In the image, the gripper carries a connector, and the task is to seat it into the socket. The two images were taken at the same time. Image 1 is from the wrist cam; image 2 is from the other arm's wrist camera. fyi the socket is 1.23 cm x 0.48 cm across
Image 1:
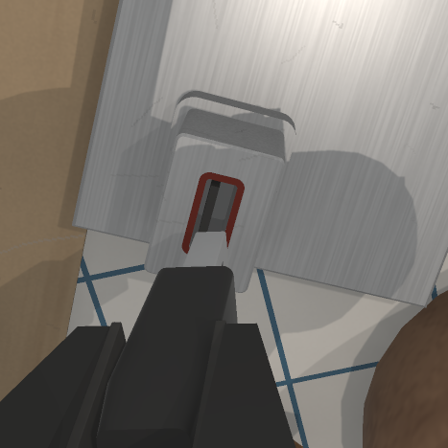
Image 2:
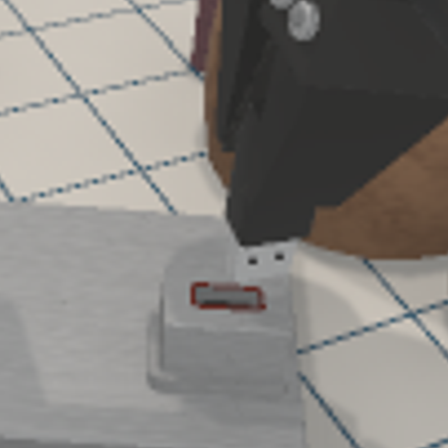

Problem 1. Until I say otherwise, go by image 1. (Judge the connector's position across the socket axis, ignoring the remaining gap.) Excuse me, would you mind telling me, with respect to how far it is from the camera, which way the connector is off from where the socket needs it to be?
Too far from the camera
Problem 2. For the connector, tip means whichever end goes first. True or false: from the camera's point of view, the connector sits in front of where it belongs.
False
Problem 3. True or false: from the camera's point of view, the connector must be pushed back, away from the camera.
False
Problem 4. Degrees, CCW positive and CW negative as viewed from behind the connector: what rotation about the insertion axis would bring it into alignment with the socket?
-18.6°
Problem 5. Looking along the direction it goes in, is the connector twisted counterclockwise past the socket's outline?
Yes.
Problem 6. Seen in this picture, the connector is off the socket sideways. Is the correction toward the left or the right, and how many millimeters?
Toward the left, 1.6 mm
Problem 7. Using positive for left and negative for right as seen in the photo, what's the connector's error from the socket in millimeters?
-1.6 mm
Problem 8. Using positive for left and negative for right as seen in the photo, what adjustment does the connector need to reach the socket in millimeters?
+1.6 mm
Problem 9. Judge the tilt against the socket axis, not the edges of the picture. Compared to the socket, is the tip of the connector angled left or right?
Right.
